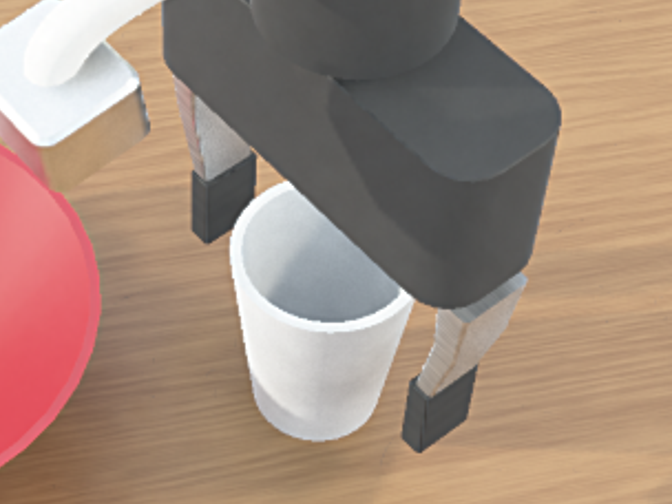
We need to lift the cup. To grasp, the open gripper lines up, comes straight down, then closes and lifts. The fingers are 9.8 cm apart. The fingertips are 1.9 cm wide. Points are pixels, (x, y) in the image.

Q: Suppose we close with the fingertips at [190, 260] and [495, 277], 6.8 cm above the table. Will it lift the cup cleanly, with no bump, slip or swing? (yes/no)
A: yes
